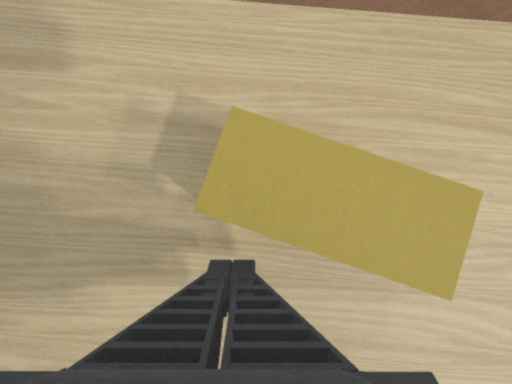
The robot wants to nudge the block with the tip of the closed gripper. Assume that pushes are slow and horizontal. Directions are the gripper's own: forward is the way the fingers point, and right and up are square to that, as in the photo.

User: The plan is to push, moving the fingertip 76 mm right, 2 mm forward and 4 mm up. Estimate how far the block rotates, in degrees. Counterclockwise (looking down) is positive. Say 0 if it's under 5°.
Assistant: 13

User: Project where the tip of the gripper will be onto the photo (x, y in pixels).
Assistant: (414, 255)
